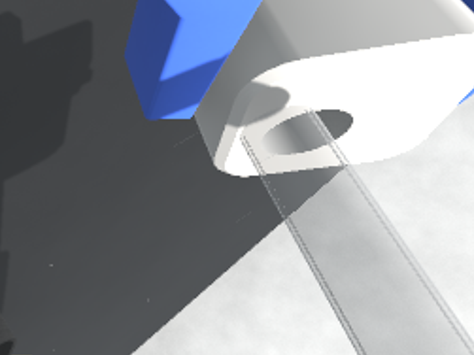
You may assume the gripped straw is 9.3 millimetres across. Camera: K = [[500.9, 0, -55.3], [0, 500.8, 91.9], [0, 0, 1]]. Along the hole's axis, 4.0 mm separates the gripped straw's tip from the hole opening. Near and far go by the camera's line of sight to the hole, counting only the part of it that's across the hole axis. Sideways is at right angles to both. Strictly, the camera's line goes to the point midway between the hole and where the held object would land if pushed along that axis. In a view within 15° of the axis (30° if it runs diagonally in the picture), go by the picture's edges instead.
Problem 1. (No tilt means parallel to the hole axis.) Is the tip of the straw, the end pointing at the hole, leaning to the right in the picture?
No
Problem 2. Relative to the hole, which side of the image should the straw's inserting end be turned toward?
Right
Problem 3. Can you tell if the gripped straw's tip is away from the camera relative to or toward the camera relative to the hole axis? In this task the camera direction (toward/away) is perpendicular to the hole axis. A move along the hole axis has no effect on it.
Toward
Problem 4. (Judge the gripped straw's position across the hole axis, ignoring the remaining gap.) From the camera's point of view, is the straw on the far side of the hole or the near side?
The near side
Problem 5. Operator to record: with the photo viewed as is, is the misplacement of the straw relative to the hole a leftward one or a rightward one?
Leftward
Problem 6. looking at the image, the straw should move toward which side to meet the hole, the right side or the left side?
the right side
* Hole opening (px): (305, 133)
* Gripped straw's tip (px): (276, 126)
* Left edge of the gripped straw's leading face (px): (240, 141)
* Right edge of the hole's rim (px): (352, 117)
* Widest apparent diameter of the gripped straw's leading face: 80 px
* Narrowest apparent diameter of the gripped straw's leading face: 31 px
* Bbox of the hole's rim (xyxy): [260, 109, 353, 154]
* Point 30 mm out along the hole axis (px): (428, 353)
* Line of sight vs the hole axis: 64°
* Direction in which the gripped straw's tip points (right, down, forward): [-0.09, -0.77, 0.63]
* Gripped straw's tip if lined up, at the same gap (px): (318, 156)
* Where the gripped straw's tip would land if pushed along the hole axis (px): (263, 102)
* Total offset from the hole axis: 12.9 mm
